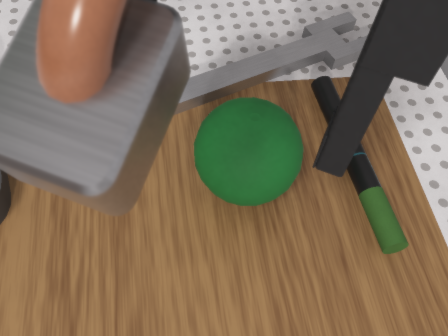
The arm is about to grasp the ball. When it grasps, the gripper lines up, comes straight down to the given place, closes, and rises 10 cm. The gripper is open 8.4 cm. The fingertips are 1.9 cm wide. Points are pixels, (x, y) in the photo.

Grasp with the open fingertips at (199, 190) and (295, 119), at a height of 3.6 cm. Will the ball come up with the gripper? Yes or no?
Yes
